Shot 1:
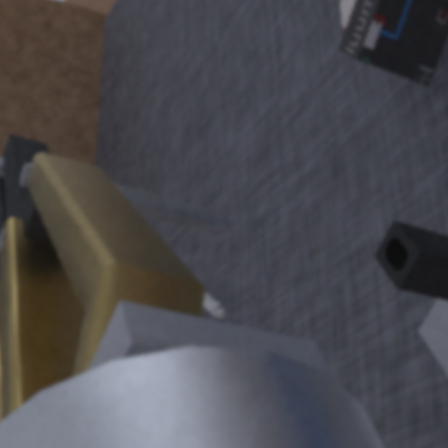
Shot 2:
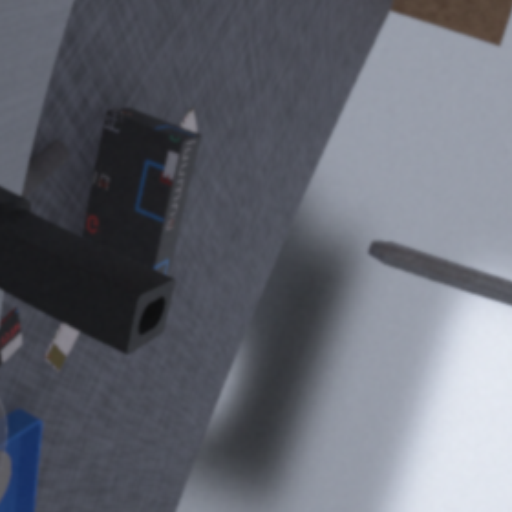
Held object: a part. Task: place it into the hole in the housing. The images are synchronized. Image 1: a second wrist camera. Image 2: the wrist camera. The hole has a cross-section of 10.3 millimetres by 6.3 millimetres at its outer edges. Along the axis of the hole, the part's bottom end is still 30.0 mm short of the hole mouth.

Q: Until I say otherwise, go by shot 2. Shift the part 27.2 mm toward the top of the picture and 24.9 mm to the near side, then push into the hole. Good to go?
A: Not yet. That move goes the wrong way. Shift the part 27.2 mm toward the bottom of the picture and 24.9 mm to the near side. Then slide it straight in.
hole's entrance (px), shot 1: x=396, y=254
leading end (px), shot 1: x=227, y=224
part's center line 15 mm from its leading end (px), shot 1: x=177, y=212
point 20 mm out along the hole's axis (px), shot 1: x=331, y=237
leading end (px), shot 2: x=370, y=246
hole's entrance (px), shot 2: x=152, y=315
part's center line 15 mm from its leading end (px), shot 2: x=440, y=270
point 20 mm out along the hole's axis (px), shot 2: x=255, y=359
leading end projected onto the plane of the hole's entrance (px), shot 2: x=238, y=198
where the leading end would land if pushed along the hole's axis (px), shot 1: x=319, y=247
